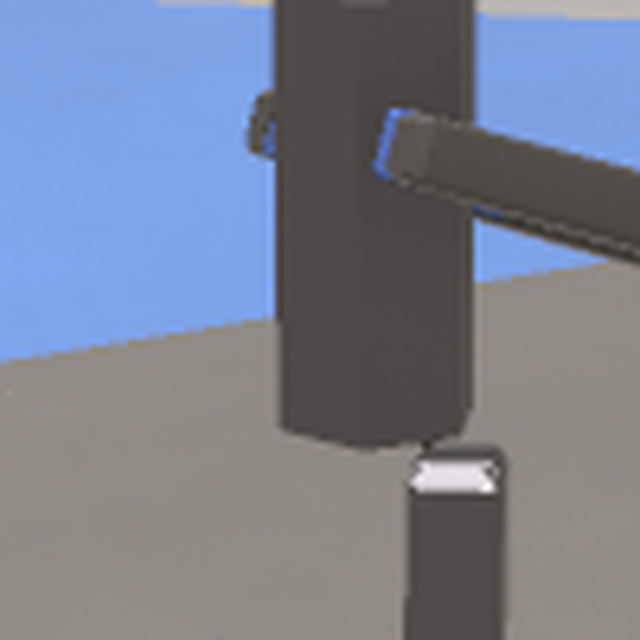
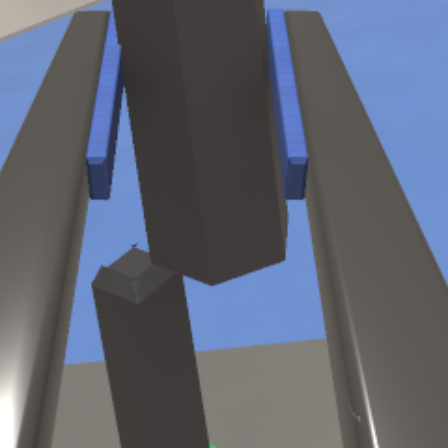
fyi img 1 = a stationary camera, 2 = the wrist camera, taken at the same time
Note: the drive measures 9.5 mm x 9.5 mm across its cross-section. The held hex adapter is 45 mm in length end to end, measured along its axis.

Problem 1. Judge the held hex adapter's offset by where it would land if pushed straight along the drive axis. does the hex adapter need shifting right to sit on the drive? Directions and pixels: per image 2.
no
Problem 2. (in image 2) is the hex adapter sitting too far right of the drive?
yes
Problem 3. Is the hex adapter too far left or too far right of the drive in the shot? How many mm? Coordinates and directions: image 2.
Right, 12.7 mm
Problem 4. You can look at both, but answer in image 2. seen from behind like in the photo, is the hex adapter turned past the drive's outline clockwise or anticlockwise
clockwise
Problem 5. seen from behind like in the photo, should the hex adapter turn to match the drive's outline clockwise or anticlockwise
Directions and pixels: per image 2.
anticlockwise
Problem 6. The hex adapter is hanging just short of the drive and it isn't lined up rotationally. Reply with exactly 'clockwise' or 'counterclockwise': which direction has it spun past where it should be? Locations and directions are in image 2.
clockwise
